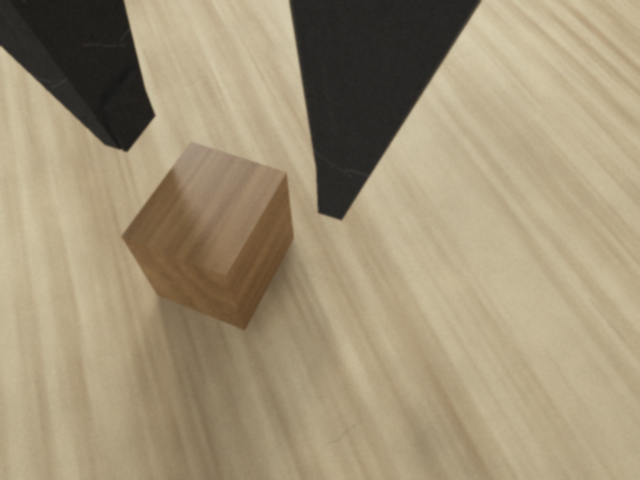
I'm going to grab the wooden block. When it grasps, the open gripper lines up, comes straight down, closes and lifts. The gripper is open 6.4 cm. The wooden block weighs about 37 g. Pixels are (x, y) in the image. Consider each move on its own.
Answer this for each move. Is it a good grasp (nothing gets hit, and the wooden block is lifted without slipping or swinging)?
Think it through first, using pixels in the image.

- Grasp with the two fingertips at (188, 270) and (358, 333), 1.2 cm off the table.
Way in: a finger hits the wooden block at (180, 206).
Answer: No.

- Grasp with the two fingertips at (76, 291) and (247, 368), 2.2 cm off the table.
Way in: clear.
Between the pads: nothing. They close 0.8 cm to the side of it.
Answer: No.

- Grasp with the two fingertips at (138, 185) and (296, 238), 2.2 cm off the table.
Way in: clear.
The fingers overlap it by 1.9 cm from their tips.
Width at the pads: 3.6 cm
Once gripped, the pads press on it head-on.
Weight: about 37 g
Center of mass: (218, 237), 0.9 cm horizontally from the middle of where it's gripped
The pads can hold that.
Answer: Yes.

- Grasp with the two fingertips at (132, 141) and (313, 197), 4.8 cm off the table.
Way in: clear.
Between the pads: nothing. They close 0.8 cm short of it.
Answer: No.
